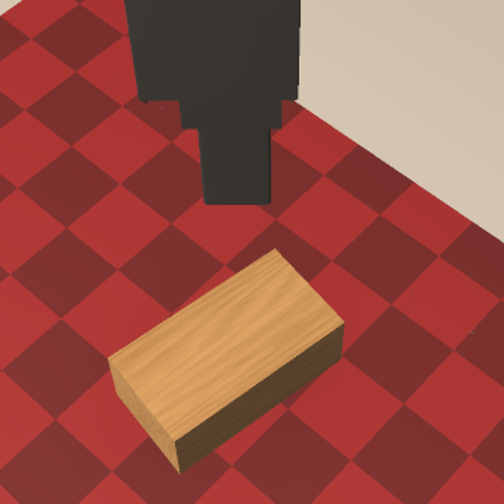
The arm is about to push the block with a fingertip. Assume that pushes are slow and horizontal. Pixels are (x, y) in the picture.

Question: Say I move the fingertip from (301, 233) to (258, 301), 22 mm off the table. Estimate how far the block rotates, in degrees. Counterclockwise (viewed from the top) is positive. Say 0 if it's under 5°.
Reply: 0

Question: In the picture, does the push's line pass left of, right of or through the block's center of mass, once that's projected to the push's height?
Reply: Through it

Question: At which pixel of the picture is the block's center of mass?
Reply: (228, 358)

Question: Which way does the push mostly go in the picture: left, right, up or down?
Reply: down
